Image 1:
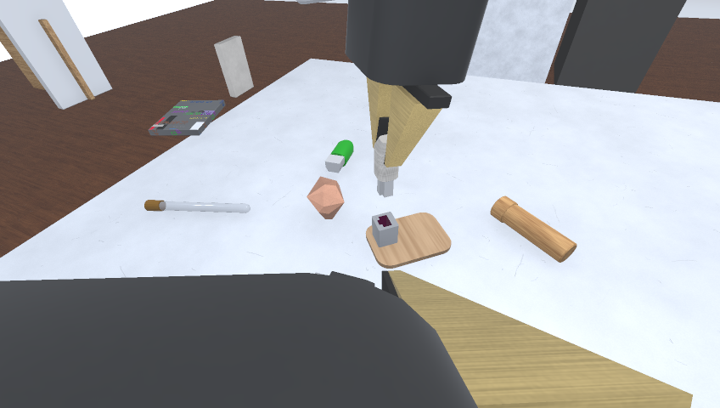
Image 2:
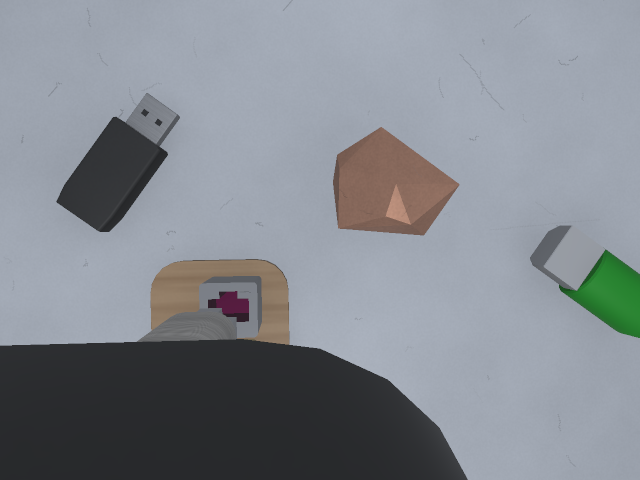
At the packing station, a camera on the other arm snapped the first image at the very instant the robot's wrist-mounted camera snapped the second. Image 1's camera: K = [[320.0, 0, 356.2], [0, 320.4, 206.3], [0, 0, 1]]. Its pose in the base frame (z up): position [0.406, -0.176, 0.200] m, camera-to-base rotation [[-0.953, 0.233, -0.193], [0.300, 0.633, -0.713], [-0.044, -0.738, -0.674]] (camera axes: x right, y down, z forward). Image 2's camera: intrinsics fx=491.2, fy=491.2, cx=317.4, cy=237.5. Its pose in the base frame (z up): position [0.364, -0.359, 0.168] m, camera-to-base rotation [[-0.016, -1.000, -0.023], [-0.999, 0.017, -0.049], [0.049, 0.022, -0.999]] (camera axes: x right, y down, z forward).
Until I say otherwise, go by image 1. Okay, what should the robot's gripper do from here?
It's lined up and straight, so guide it straight in.
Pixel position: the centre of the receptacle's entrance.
[385, 220]
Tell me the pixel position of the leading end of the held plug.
[385, 191]
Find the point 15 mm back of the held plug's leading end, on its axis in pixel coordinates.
[386, 175]
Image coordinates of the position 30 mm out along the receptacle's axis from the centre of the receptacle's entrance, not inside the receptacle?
[385, 191]
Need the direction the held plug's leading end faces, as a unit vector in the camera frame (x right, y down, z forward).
[0.04, 0.73, 0.68]
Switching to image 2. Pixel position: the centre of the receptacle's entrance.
[228, 310]
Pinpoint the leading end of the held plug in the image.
[212, 331]
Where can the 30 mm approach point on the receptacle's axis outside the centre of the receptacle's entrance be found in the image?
[211, 332]
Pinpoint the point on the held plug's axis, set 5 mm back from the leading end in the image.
[208, 336]
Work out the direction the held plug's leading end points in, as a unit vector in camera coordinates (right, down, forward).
[-0.04, -0.03, 1.00]
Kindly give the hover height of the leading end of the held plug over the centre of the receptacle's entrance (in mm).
29.3 mm
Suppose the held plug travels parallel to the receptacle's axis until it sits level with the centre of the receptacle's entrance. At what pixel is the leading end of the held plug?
[228, 310]
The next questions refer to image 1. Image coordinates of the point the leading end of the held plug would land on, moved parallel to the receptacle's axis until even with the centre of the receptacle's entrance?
[384, 220]
